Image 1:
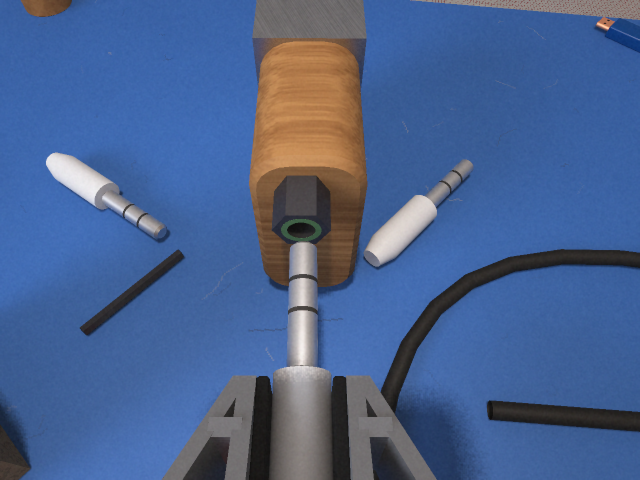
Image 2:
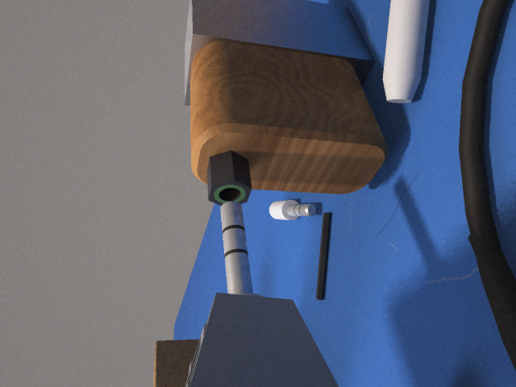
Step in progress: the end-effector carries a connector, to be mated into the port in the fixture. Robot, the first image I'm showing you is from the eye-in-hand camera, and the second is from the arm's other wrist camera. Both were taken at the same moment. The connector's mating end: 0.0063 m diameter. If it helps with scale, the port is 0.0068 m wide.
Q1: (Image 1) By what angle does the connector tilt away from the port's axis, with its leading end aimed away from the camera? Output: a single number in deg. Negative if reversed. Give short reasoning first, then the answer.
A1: If it were straight, the connector would be seen about 58° from end-on
It's seen about 59° from end-on
Its back end leans 59 - 58 = 1° farther from the camera, so its leading end points closer to the camera
Final answer: -1
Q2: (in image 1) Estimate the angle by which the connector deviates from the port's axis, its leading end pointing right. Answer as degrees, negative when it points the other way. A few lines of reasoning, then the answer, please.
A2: Leading end at [303, 245]
30 mm back along its center line: [302, 374]
If it were straight, that would be at [301, 373]
The difference has a component of 0.9 px right
At about 5.01 px/mm, that's 0.9 / 5.01 = 0.2 mm
Its back end leans asin(0.2 / 30) = 0° that way
Final answer: 0
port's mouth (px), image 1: [301, 230]
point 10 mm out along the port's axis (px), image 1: [300, 267]
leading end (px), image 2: [230, 205]
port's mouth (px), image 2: [229, 194]
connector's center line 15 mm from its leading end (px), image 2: [235, 249]
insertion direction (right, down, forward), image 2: [-0.10, -0.79, 0.60]
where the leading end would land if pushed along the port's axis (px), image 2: [229, 193]
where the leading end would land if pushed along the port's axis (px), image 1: [303, 230]
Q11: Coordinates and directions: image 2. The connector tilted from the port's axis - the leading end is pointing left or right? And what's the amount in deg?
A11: 1° left
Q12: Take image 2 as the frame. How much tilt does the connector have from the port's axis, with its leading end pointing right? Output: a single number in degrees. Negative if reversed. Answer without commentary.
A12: -1
